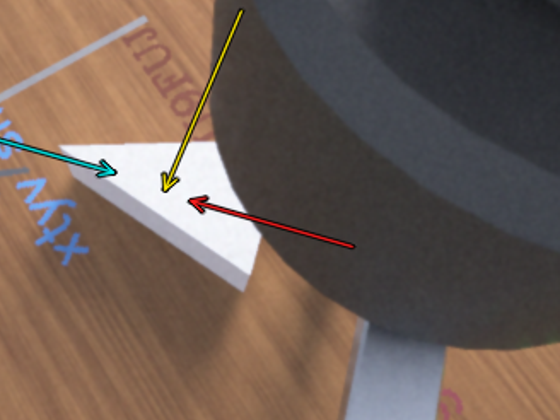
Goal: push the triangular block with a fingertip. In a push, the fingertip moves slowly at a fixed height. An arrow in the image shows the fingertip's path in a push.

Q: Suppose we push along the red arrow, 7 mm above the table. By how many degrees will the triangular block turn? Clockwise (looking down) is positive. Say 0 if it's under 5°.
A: 0
